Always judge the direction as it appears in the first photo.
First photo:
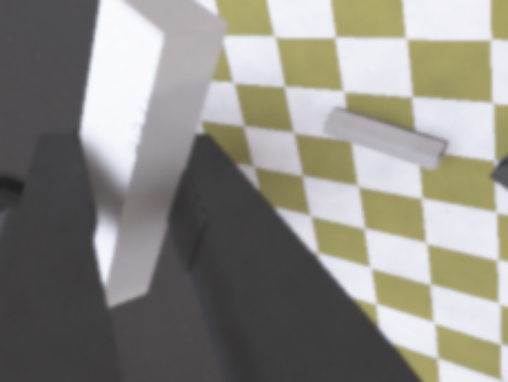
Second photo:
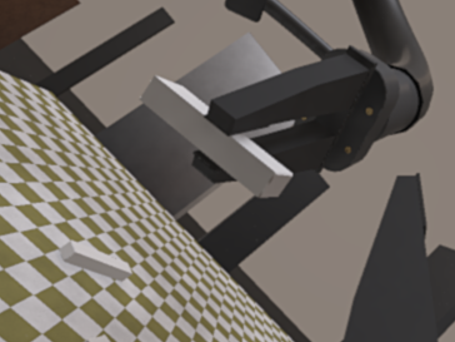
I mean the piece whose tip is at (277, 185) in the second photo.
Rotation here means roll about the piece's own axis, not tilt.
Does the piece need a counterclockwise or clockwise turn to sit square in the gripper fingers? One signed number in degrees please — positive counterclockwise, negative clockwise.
-23
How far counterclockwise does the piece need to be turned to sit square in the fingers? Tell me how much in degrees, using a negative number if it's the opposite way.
-23
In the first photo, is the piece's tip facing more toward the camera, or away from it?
away
